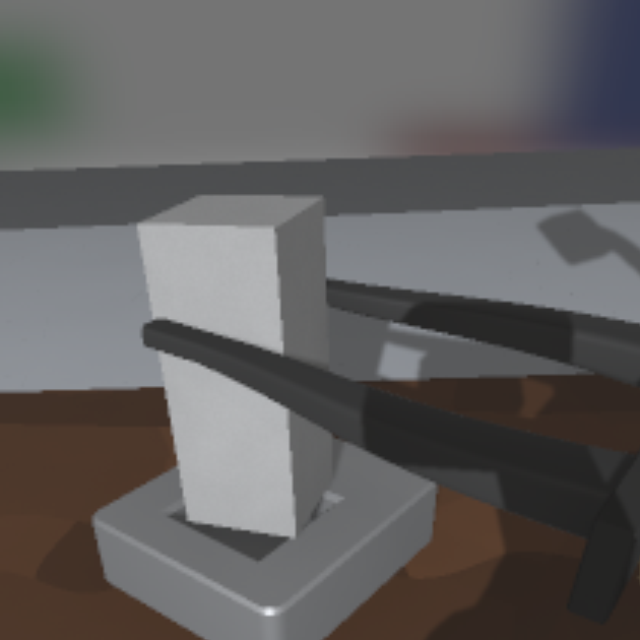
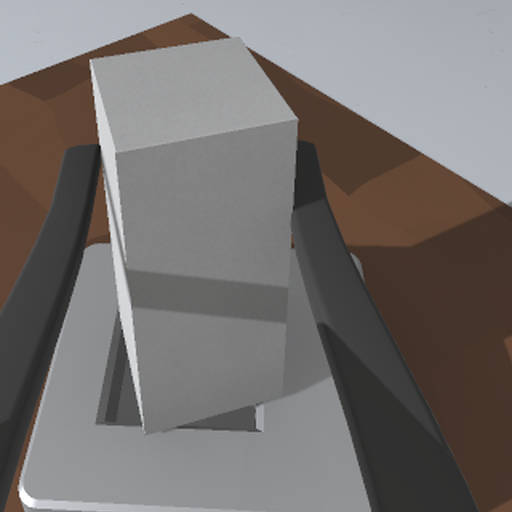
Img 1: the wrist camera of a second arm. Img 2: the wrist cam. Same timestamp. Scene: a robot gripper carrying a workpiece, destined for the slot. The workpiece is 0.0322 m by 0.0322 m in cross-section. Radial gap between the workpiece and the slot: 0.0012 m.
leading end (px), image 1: [263, 499]
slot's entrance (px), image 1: [252, 505]
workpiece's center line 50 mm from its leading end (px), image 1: [246, 329]
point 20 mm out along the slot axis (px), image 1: [248, 443]
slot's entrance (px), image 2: [185, 351]
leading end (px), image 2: [196, 354]
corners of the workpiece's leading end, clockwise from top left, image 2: [120, 318], [237, 289], [282, 396], [144, 436]
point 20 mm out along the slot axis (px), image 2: [182, 297]
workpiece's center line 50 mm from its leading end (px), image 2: [190, 198]
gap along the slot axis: 1.0 mm
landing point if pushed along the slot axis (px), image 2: [196, 357]
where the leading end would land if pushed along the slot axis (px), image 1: [263, 502]
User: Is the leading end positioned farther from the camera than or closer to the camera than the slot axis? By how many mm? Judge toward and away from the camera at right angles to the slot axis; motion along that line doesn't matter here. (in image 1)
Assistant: farther, 1.0 mm
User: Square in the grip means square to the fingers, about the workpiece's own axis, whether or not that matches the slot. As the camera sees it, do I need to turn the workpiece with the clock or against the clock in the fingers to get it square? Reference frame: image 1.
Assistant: with
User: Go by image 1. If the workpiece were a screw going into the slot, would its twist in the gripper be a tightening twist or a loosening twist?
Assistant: It would be a loosening twist of 16 degrees.
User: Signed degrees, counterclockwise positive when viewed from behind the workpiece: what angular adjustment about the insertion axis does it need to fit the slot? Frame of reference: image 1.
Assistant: -19
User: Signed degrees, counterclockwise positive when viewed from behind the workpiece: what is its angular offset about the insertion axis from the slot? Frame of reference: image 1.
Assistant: +19
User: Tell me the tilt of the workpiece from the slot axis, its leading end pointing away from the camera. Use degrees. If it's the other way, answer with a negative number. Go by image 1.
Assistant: -2
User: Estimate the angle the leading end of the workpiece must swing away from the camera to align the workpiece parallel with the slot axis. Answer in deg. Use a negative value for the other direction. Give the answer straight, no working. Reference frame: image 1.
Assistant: 2
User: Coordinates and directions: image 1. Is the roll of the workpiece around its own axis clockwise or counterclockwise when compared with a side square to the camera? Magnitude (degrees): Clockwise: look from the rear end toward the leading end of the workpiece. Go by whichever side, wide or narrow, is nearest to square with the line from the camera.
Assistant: clockwise, 25°
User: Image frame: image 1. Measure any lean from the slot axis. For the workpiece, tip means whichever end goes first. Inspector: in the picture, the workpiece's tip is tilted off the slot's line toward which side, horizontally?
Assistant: Right
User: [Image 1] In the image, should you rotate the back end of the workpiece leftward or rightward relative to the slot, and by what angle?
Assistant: Rightward, 2°
